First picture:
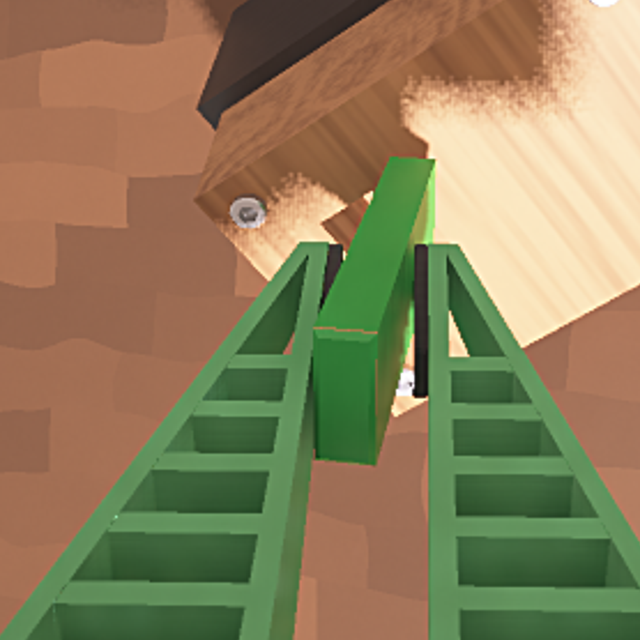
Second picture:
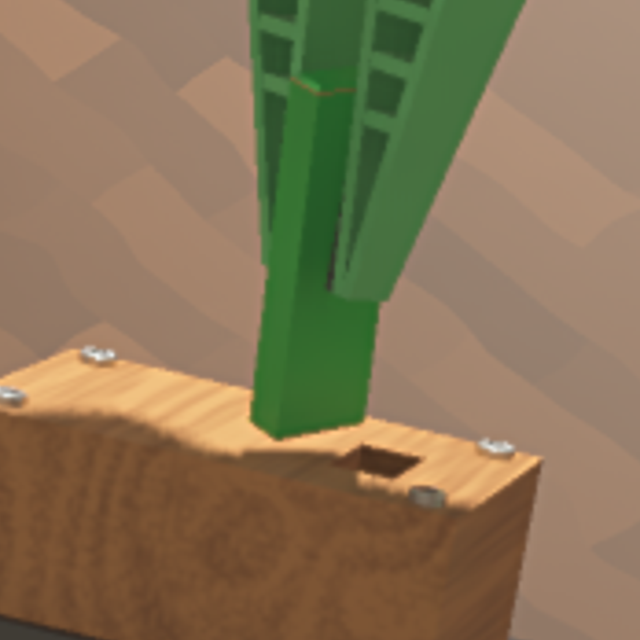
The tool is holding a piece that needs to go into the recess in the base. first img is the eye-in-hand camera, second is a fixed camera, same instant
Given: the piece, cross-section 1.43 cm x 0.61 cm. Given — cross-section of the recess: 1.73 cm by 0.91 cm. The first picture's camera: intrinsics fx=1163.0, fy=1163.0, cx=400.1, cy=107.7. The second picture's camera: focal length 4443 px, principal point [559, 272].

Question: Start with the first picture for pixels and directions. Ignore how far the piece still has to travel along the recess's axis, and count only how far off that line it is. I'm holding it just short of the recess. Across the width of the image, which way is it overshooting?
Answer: To the right.
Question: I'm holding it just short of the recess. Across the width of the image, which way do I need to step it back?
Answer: To the left.
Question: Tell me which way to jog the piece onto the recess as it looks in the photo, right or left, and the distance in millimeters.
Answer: Left, 4 millimeters
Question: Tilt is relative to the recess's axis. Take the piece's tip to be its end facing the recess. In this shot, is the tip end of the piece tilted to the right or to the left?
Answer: It's tilted to the right.
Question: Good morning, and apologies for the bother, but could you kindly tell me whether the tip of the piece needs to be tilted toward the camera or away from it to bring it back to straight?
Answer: Toward
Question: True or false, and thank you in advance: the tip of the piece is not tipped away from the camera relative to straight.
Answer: False
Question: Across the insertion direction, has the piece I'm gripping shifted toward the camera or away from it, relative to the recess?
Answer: It has shifted toward the camera.
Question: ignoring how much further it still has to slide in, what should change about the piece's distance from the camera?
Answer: make it farther
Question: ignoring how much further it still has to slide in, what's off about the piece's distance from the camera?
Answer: it's too close
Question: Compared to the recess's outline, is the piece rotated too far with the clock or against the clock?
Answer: with
